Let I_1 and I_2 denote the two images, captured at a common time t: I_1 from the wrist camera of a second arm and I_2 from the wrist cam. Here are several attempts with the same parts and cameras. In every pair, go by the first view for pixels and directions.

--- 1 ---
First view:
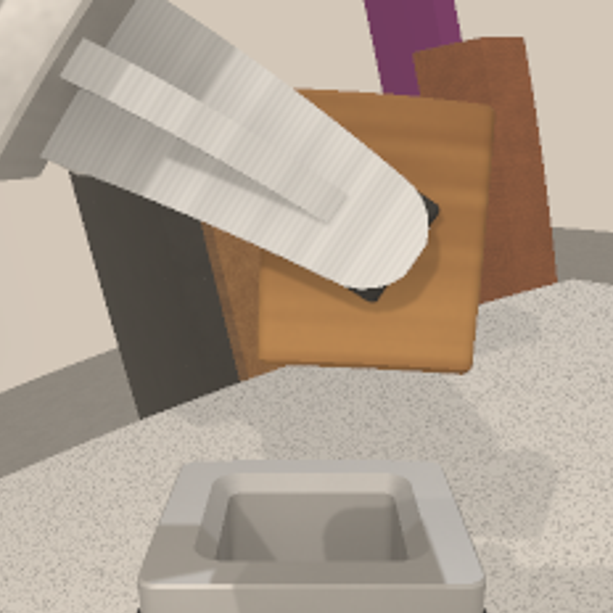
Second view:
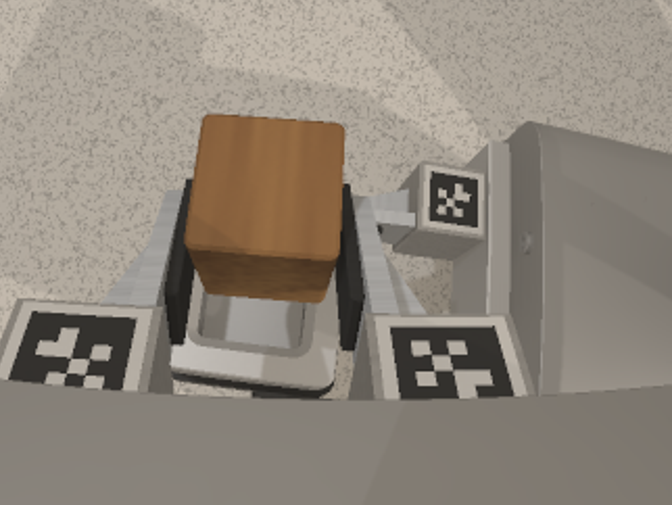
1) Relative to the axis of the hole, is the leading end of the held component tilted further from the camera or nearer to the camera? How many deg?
nearer, 1°
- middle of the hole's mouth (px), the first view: (311, 511)
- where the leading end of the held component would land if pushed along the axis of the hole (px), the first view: (353, 518)

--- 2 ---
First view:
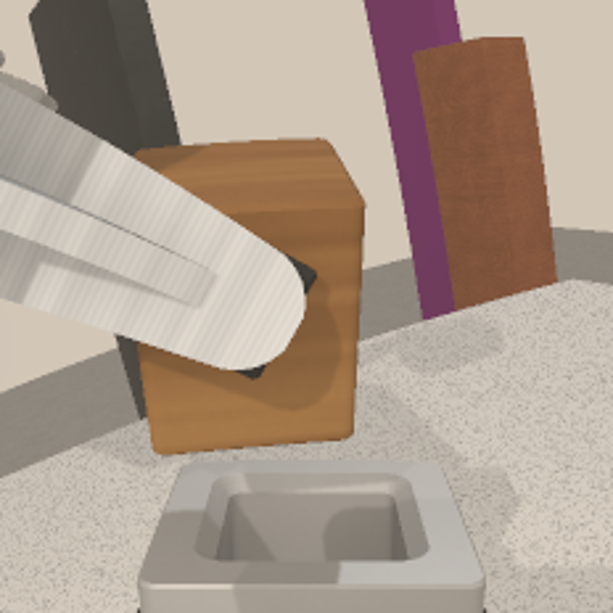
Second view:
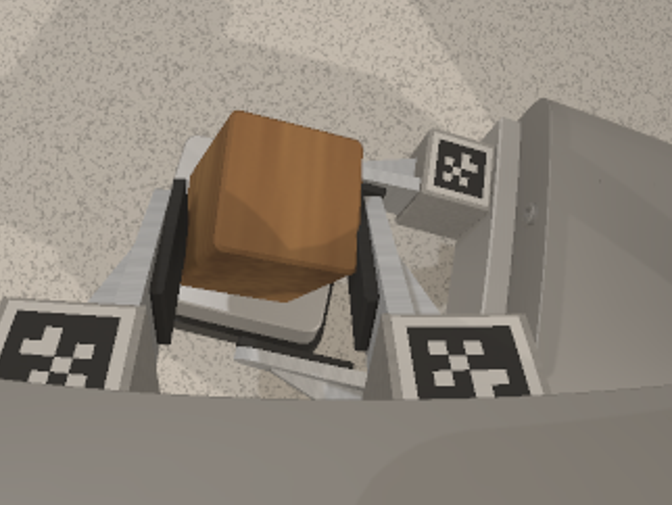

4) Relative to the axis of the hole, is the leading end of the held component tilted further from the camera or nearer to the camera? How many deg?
further, 19°
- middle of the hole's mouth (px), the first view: (311, 511)
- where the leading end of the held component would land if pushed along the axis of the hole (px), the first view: (250, 511)
